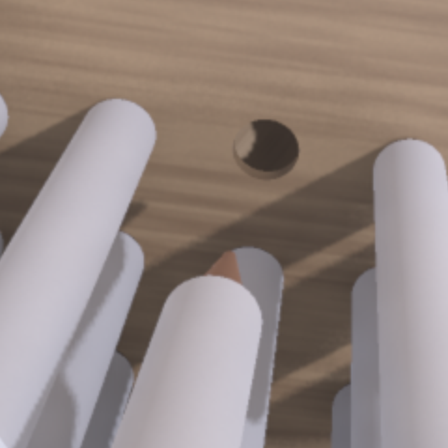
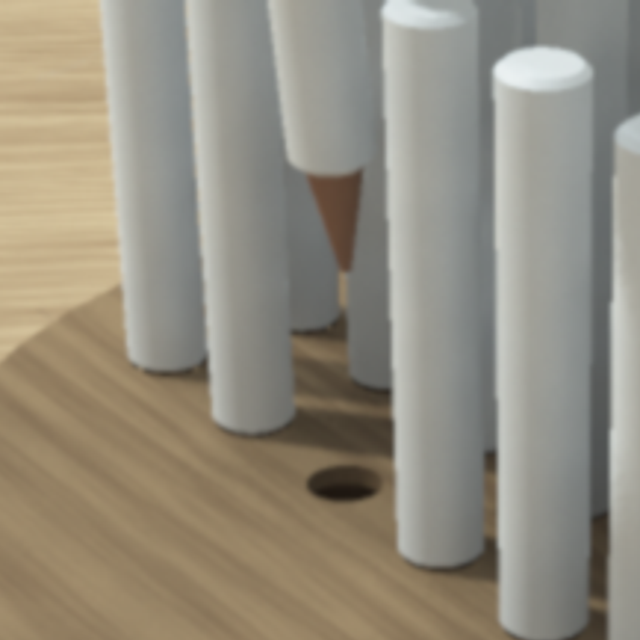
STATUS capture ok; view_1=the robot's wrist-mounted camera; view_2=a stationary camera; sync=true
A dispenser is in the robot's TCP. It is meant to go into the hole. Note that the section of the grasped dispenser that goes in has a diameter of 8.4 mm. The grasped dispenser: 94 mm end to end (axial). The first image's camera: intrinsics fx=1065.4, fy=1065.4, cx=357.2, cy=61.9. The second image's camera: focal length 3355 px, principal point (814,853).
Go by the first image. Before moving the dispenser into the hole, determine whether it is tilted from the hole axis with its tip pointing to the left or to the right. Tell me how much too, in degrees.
1° right

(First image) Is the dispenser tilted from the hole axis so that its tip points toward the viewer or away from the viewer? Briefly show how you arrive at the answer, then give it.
Tip at (229,256)
30 mm back along its center line: (195,380)
If it were straight, that would be at (198,403)
The difference has a component of 21.4 px toward the viewer
At about 7.74 px/mm, that's 21.4 / 7.74 = 2.8 mm
Its rear end leans asin(2.8 / 30) = 5° that way, so its tip points away from the viewer
Final answer: away
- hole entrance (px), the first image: (265,149)
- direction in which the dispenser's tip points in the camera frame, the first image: [0.00, -0.26, 0.97]
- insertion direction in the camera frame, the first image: [0.00, -0.35, 0.94]
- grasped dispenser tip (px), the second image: (346,269)
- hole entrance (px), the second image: (345,483)
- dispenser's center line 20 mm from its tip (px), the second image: (330,134)
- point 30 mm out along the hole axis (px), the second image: (337,288)
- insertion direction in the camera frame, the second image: [-0.04, 0.82, 0.57]
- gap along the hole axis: 33.6 mm
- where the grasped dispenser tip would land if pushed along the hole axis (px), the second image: (354,489)
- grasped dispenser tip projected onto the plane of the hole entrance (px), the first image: (252,149)
